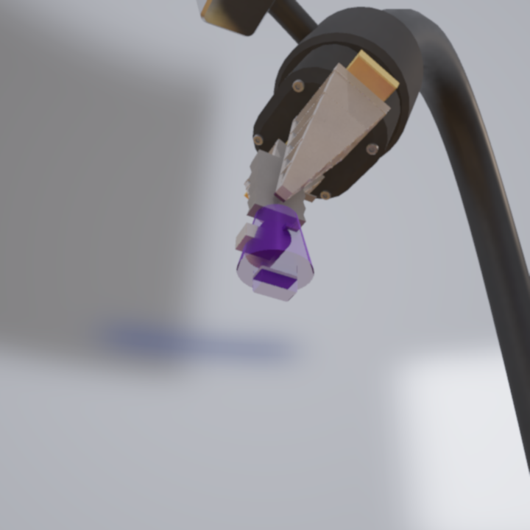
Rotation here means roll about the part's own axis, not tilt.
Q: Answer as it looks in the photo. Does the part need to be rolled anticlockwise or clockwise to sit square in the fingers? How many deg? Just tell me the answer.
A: Clockwise, 5°
